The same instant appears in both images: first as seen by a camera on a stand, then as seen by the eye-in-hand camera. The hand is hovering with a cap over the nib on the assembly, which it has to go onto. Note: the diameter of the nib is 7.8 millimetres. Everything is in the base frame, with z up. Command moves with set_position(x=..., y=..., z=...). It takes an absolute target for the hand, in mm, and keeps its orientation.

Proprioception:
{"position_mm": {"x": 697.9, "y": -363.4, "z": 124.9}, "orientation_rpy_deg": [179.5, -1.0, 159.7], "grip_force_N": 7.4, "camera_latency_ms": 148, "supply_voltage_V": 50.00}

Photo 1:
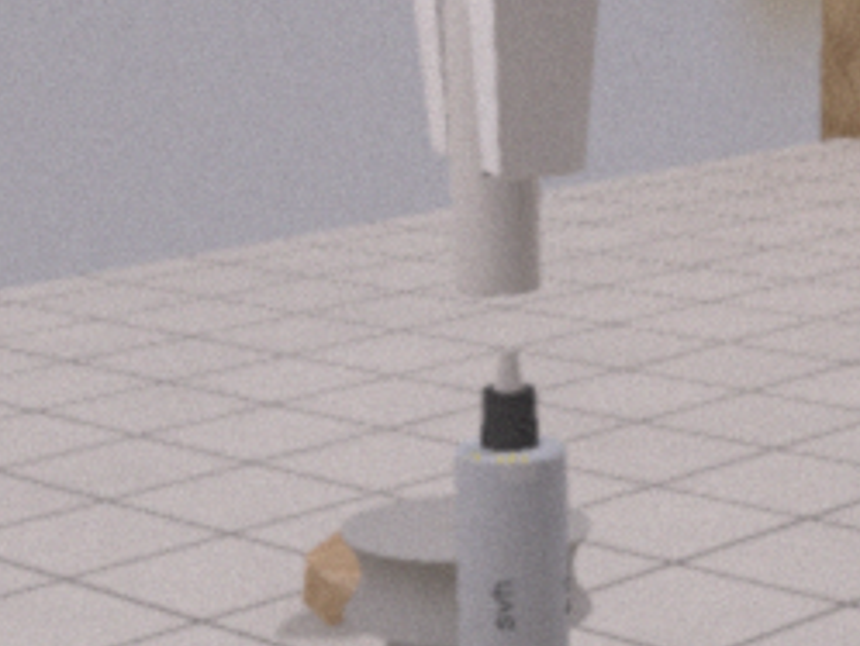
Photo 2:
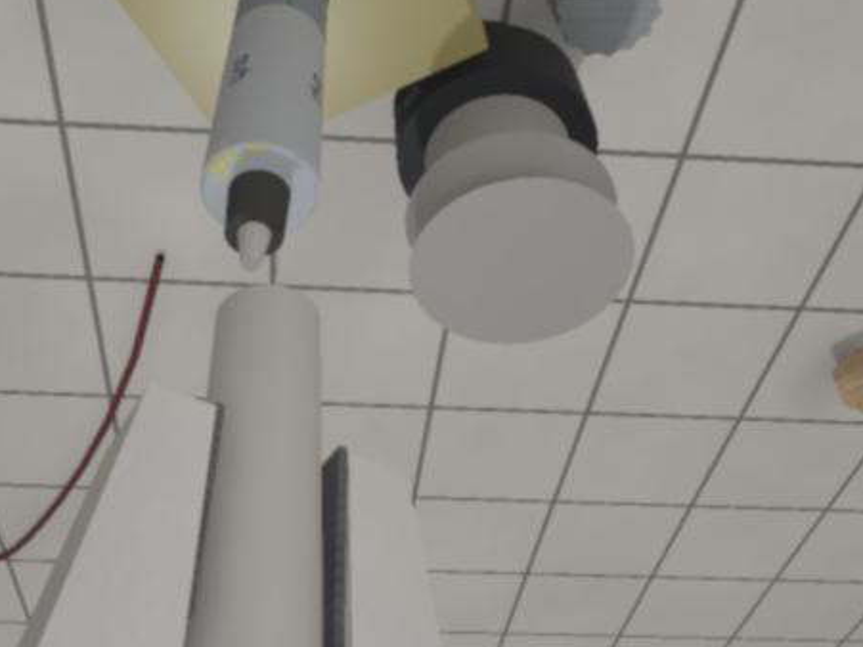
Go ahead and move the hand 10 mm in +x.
set_position(x=707.9, y=-363.4, z=124.9)
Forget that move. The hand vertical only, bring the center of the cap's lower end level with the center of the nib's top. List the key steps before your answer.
Now at {"x": 697.9, "y": -363.4, "z": 124.9}
Move by {"x": 0.0, "y": 0.0, "z": -7.4}
x: 697.9 + 0.0 = 697.9
y: -363.4 + 0.0 = -363.4
z: 124.9 - 7.4 = 117.5
Answer: set_position(x=697.9, y=-363.4, z=117.5)
